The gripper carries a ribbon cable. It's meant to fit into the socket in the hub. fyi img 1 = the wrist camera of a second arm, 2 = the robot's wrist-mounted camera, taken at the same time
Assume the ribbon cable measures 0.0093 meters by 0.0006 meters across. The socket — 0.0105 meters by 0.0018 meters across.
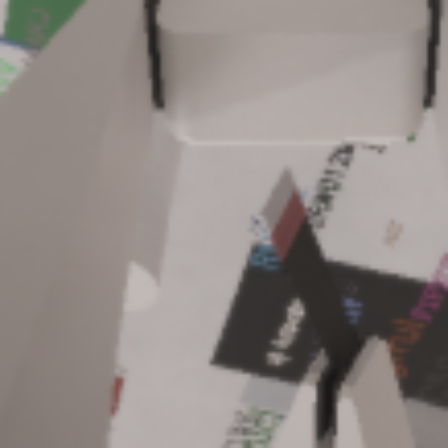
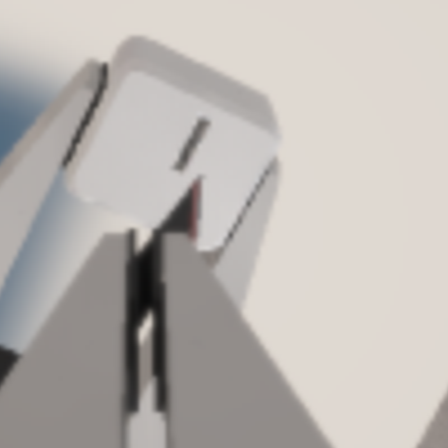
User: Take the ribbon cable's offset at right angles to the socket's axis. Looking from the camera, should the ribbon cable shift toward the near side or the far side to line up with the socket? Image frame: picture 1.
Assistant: Far side

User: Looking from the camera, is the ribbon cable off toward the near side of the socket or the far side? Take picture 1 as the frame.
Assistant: Near side

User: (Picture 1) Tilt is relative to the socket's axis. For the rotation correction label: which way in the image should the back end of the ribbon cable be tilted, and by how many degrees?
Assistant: Left, 15°

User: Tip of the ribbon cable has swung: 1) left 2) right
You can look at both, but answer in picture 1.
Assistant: 1

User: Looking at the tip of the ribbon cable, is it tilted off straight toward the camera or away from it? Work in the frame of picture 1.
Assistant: Toward

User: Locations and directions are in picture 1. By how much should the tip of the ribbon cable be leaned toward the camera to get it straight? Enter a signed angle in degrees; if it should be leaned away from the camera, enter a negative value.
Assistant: -7°

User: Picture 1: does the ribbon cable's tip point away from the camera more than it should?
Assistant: no

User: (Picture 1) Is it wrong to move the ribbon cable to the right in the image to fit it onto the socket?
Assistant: No

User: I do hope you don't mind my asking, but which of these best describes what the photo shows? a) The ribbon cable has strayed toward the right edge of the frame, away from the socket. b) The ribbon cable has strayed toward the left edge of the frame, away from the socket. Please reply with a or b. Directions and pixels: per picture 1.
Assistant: b

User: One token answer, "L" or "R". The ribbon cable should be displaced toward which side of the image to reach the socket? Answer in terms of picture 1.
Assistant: R
